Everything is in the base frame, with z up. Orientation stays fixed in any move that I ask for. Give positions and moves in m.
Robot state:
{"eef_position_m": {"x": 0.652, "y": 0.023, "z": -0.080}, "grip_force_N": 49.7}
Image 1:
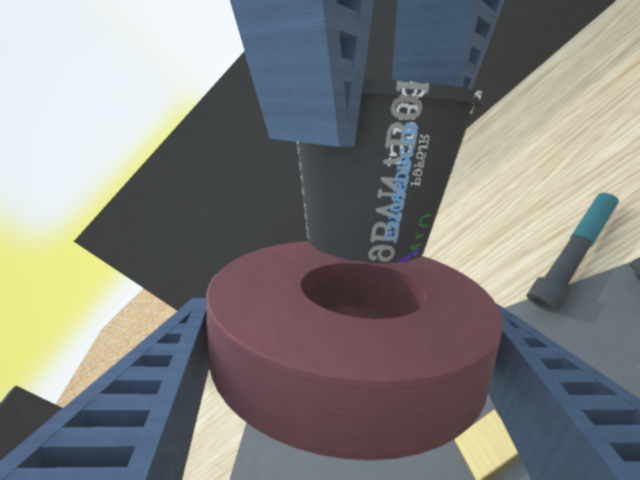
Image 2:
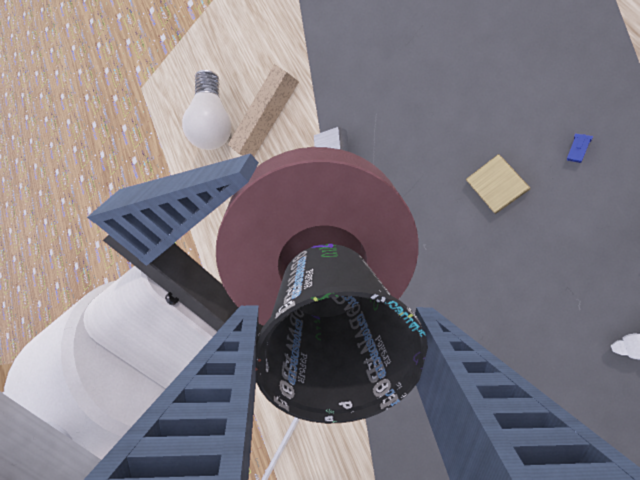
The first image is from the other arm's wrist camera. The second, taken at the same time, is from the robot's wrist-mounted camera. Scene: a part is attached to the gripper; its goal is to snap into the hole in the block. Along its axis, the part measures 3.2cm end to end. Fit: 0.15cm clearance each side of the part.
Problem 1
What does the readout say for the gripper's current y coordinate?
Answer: 0.023 m
